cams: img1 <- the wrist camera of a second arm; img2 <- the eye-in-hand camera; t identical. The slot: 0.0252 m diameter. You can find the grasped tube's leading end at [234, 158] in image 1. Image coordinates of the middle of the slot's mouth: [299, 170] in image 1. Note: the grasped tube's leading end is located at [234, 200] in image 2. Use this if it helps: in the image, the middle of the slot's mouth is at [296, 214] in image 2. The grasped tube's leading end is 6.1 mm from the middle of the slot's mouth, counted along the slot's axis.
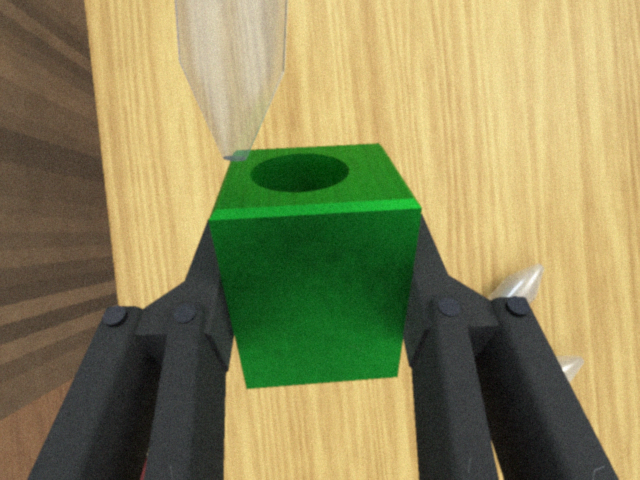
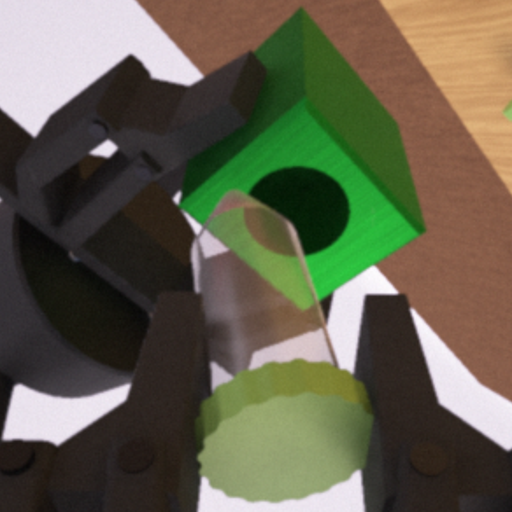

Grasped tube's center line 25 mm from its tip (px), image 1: [233, 35]
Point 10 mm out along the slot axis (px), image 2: [297, 238]
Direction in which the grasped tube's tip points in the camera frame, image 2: [-0.16, -0.69, 0.70]
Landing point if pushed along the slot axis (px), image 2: [236, 185]
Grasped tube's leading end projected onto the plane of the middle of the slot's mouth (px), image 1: [238, 182]
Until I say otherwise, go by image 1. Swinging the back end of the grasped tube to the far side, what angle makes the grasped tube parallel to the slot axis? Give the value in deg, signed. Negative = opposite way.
-7
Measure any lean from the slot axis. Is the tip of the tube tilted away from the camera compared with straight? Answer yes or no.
no
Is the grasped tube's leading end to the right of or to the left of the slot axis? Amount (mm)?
Left, 15.3 mm
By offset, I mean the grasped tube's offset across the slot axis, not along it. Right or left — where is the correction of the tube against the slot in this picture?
Right
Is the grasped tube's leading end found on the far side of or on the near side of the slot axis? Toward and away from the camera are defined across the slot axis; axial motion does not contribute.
Near side
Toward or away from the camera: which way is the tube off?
Toward the camera
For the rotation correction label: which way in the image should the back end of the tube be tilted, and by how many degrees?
Left, 8°
